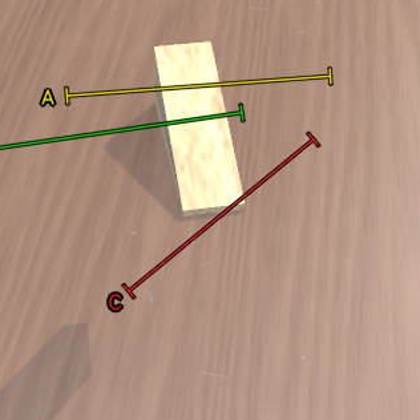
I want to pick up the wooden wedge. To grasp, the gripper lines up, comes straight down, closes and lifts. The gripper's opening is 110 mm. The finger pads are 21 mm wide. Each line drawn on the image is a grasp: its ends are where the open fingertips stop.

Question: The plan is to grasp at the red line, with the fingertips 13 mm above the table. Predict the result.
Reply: The fingers miss it, and close on air.
